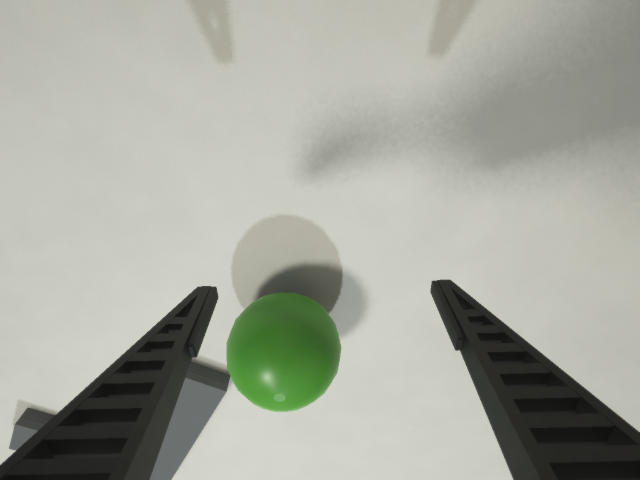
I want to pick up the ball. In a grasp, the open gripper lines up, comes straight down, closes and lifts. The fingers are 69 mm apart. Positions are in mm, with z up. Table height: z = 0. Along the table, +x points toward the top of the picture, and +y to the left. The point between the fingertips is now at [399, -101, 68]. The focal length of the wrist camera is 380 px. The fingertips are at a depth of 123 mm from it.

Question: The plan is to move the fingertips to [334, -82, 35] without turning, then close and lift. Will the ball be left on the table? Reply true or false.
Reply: false

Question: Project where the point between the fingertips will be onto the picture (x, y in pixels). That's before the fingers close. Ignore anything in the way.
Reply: [282, 356]

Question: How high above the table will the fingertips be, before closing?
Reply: 35 mm

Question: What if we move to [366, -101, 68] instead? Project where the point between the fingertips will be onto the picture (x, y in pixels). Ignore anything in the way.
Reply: [323, 361]

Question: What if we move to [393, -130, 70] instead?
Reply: [412, 307]

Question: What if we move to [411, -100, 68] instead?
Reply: [323, 257]
